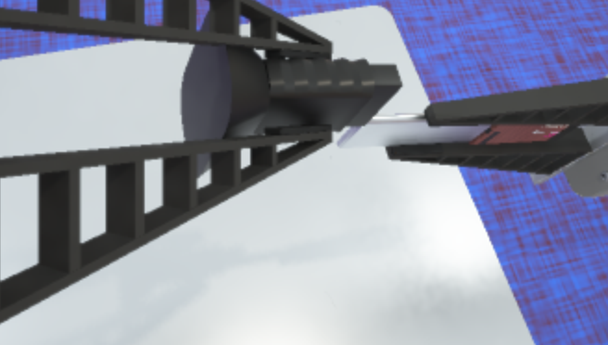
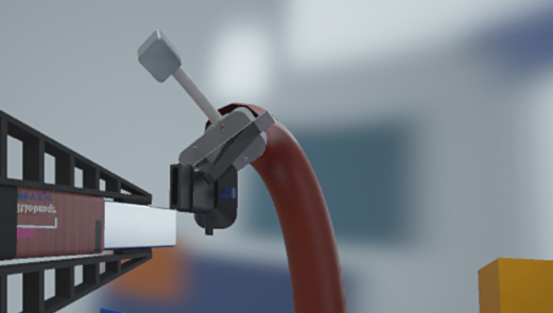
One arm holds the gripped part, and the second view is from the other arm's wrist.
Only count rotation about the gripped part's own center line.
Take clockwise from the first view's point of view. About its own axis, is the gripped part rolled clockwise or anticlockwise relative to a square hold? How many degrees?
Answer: 30 deg anticlockwise
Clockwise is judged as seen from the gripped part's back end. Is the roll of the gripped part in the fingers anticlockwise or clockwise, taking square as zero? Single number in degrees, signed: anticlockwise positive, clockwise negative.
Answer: 30
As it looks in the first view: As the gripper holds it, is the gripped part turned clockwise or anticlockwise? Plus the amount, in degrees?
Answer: 30 deg anticlockwise
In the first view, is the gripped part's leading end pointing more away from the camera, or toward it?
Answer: away
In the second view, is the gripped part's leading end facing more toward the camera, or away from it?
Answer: toward
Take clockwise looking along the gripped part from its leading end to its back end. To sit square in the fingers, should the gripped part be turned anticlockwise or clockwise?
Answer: anticlockwise
